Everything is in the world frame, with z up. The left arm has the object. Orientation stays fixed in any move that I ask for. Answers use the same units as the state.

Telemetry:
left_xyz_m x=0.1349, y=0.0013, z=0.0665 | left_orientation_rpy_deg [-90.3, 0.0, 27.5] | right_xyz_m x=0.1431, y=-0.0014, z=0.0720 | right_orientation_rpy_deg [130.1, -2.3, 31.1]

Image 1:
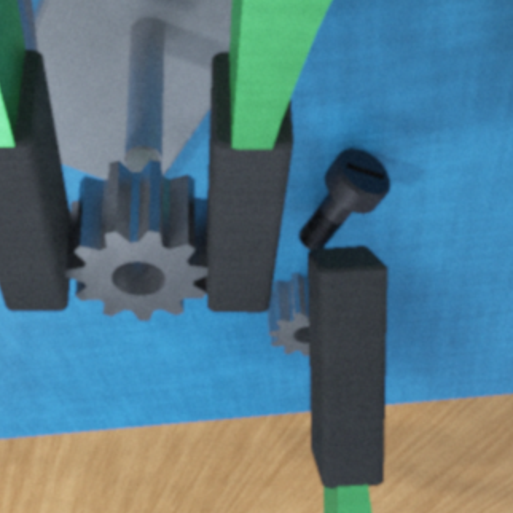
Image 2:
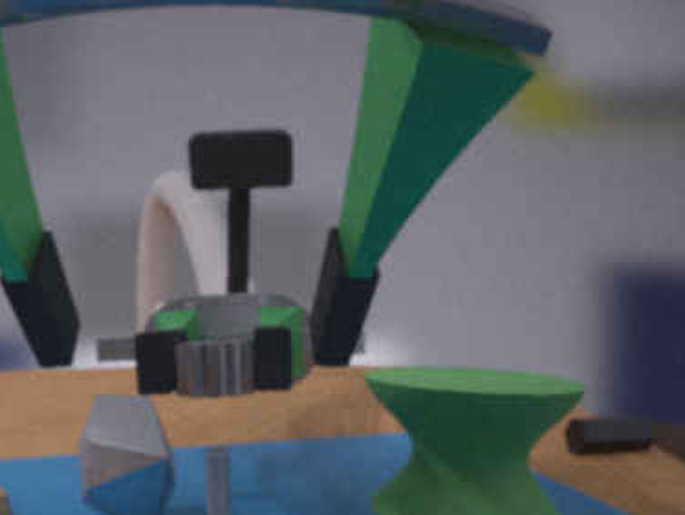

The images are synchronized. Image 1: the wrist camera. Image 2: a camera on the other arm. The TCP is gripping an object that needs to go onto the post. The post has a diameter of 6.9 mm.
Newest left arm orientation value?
[-90.3, 0.0, 27.5]
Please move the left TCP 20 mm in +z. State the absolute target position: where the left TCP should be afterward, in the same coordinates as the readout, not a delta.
x=0.1349, y=0.0013, z=0.0865
